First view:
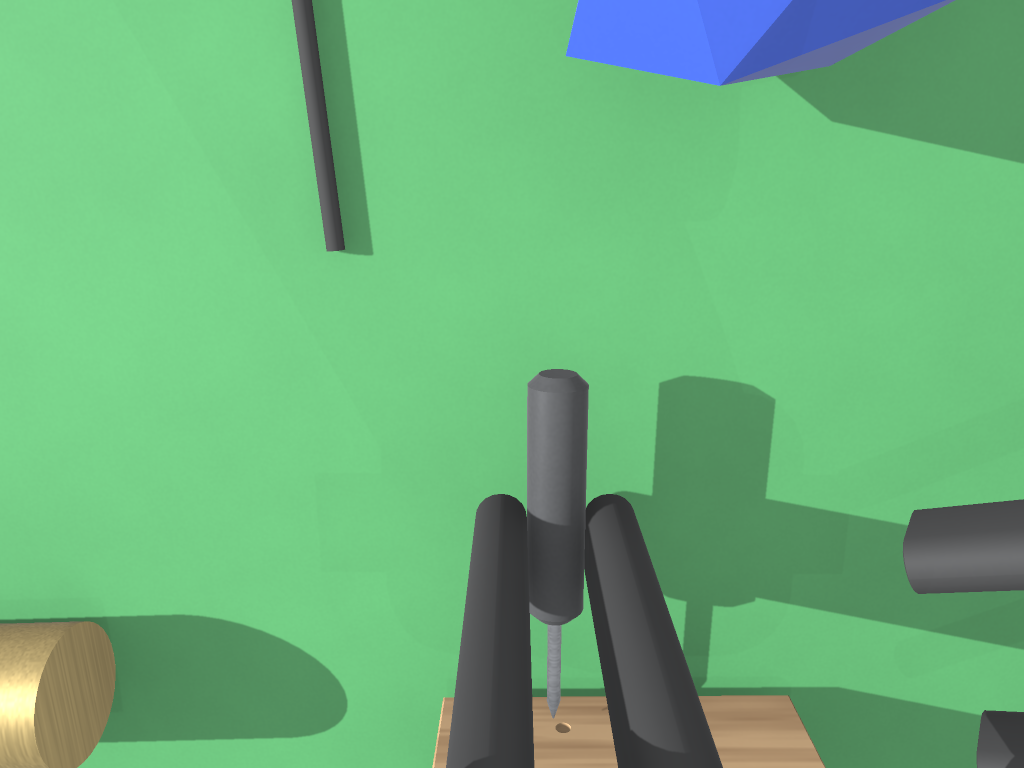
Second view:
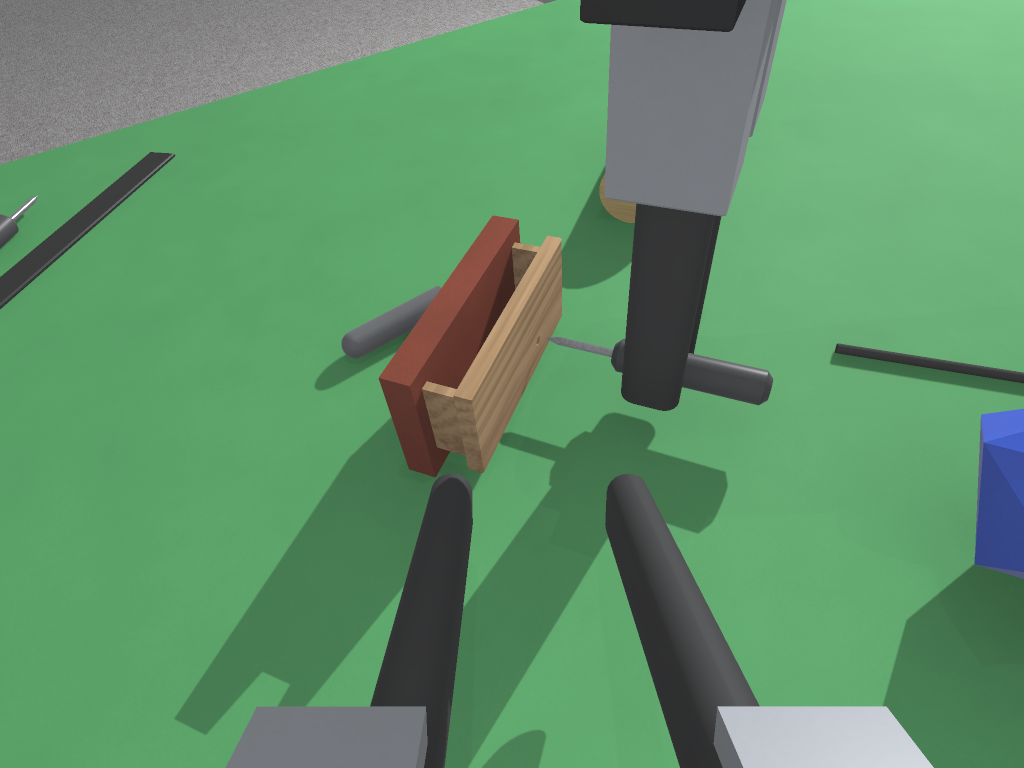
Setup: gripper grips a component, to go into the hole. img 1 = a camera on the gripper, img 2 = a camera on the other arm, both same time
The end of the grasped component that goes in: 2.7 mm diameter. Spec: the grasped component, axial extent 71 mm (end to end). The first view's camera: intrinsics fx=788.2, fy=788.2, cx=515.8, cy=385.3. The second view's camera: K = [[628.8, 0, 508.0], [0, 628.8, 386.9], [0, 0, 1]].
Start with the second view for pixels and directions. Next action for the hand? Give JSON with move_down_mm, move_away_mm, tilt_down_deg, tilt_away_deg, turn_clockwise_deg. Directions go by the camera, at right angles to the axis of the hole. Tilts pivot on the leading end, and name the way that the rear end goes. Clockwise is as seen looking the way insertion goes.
{"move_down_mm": 1.5, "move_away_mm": -1.3, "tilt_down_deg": 0, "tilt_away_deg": 1, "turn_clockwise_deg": 0}
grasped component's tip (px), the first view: (553, 717)
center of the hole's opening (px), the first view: (563, 727)
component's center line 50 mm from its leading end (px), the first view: (556, 484)
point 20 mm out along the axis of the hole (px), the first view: (563, 639)
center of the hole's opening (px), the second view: (538, 340)
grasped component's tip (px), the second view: (547, 338)
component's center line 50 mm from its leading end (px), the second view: (699, 373)
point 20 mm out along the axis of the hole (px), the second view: (596, 354)
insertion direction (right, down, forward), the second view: [-0.93, -0.24, 0.30]
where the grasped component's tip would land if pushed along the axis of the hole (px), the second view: (540, 336)
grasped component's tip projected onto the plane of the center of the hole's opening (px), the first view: (553, 728)
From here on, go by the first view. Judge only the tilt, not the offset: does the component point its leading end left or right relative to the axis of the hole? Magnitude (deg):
left, 1°
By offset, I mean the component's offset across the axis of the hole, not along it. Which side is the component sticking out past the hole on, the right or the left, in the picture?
left
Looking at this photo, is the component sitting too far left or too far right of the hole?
It's sitting too far left.
